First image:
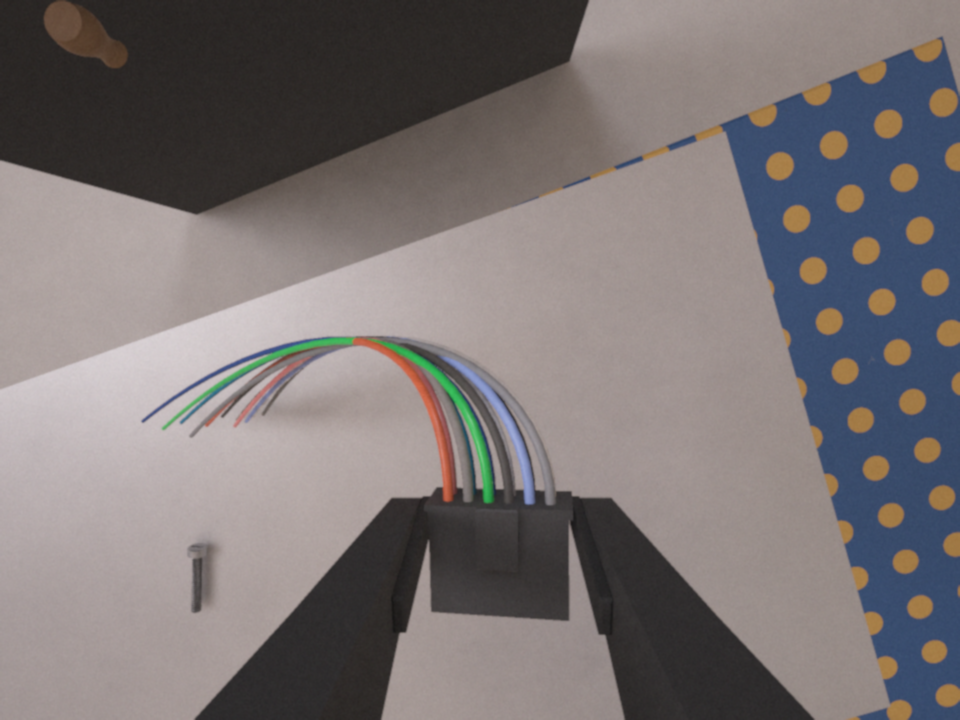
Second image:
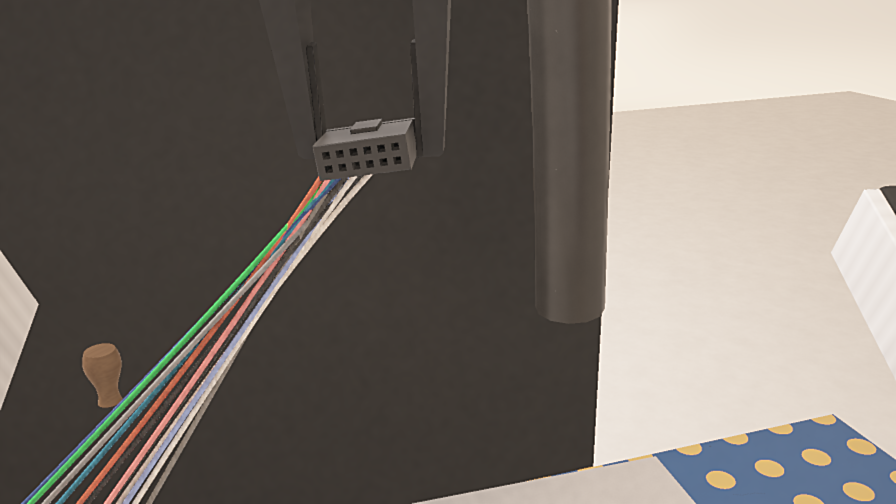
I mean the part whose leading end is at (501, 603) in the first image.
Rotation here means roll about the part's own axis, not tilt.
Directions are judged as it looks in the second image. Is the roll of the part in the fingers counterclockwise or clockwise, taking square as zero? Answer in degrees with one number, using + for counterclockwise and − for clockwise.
6
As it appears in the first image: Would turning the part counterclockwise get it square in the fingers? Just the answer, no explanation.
yes
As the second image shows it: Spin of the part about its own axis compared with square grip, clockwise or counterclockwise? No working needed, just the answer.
counterclockwise
